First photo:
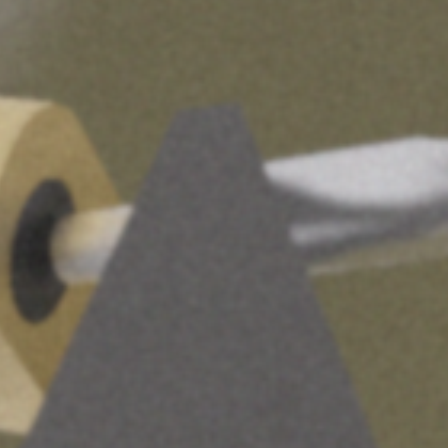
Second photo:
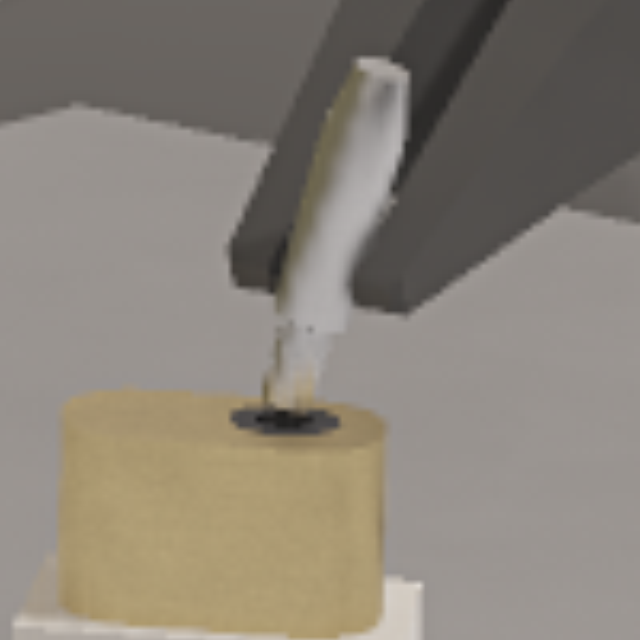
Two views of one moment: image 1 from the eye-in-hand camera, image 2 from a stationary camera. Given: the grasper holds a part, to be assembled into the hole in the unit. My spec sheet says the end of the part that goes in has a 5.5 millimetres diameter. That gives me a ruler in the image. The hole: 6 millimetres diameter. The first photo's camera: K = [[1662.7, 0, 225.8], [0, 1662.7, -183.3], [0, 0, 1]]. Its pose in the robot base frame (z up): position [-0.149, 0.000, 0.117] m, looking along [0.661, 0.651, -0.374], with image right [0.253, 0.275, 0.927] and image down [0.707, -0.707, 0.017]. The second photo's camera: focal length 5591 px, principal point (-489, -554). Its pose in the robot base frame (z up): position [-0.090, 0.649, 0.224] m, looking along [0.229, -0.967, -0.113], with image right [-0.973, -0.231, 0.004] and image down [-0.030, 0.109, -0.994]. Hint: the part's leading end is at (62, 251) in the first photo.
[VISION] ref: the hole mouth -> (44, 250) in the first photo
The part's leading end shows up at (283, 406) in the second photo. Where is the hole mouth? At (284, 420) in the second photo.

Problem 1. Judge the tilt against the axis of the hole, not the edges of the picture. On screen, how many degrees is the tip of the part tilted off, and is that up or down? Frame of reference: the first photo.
12°, down
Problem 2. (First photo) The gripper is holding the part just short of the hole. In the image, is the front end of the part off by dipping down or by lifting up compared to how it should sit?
down
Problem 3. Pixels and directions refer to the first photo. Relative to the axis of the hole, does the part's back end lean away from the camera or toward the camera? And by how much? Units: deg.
10° toward
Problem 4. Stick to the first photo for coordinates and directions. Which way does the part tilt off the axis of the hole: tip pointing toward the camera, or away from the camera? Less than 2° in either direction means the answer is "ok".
away
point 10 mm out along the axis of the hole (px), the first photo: (154, 264)
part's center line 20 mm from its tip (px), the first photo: (273, 220)
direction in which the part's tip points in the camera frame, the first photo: [-0.86, 0.24, 0.46]
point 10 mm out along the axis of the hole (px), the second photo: (286, 329)
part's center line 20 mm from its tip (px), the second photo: (333, 239)
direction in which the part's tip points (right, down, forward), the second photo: [-0.22, 0.94, 0.27]
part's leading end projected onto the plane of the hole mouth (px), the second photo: (283, 421)
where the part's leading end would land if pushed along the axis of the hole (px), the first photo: (45, 248)
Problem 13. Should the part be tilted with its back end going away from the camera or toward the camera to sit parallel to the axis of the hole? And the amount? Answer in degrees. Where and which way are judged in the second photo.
8° away
